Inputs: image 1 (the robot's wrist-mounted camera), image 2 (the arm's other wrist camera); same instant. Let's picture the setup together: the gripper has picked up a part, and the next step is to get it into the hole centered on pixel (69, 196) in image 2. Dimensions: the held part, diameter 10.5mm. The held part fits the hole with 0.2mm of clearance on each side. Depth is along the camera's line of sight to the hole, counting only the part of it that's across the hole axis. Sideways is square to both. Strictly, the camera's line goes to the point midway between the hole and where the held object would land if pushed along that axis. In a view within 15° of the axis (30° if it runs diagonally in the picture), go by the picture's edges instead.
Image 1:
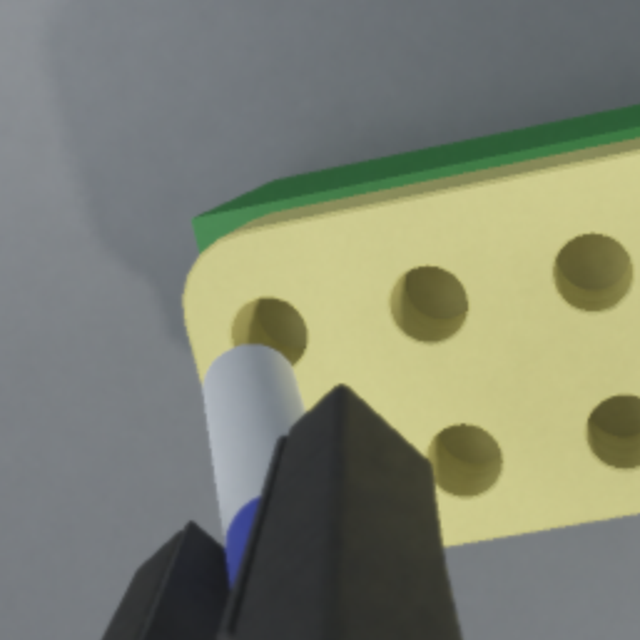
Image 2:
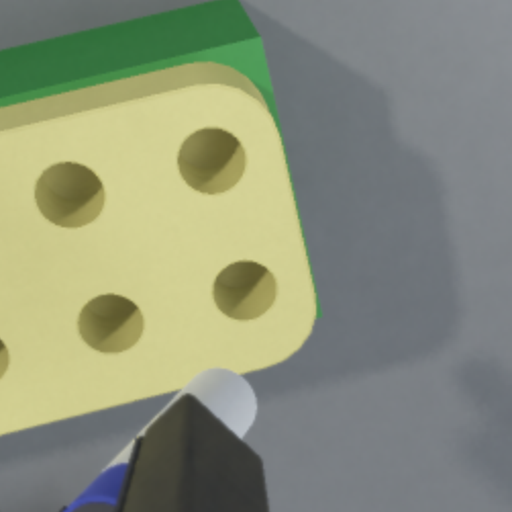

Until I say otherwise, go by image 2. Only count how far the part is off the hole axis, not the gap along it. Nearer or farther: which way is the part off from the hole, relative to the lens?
Farther
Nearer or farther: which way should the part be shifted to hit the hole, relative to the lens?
Nearer
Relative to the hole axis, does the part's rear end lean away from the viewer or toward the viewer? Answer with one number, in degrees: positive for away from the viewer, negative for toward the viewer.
-8
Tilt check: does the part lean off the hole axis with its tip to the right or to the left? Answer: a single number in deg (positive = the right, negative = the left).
20
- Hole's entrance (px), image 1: [464, 461]
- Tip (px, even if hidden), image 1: [249, 385]
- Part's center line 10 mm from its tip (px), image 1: [257, 422]
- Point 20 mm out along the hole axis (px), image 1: [447, 512]
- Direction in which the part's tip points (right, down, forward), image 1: [-0.27, -0.35, 0.90]
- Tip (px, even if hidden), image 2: [221, 402]
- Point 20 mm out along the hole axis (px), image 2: [61, 239]
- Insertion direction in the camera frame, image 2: [-0.16, -0.41, 0.90]
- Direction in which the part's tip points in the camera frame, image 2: [0.18, -0.26, 0.95]
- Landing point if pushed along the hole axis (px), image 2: [207, 306]
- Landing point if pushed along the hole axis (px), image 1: [313, 320]
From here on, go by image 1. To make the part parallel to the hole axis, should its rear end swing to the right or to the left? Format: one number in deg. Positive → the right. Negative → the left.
-21
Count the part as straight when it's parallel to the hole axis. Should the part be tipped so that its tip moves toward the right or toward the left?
Its tip should move toward the right.
